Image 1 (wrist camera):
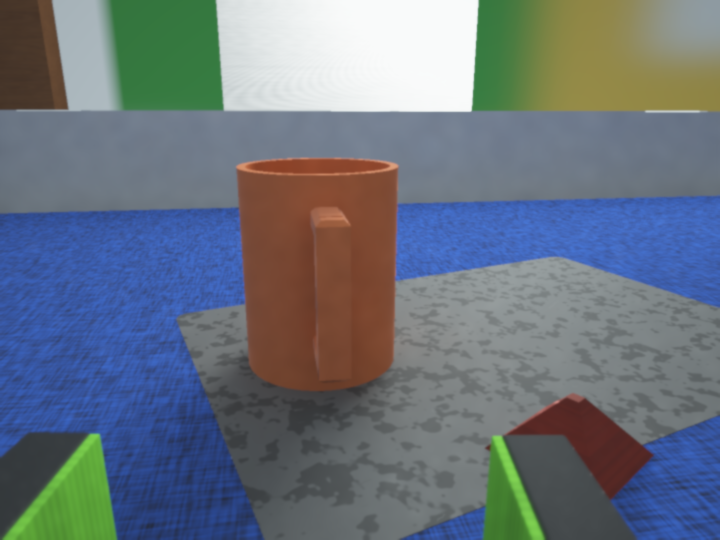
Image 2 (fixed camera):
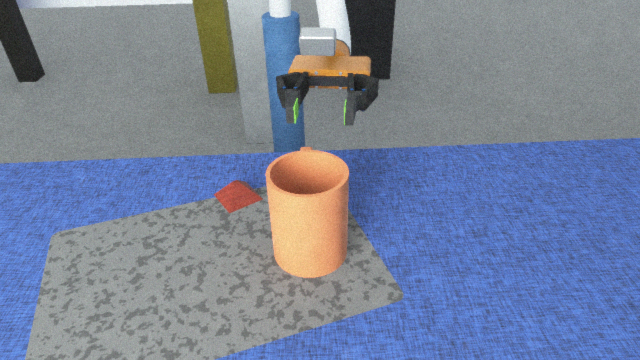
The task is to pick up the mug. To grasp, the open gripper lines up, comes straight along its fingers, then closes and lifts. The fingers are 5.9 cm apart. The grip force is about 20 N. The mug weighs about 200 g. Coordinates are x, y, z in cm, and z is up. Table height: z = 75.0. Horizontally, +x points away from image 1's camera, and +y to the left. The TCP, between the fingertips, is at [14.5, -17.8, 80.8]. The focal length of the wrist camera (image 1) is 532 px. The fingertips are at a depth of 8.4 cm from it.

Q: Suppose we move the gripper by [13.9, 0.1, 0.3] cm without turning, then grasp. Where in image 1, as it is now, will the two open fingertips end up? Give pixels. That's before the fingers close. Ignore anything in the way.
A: [259, 249] and [405, 250]

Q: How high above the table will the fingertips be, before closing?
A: 6.1 cm

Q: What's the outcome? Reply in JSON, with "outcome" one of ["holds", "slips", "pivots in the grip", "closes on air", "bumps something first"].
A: {"outcome": "holds"}
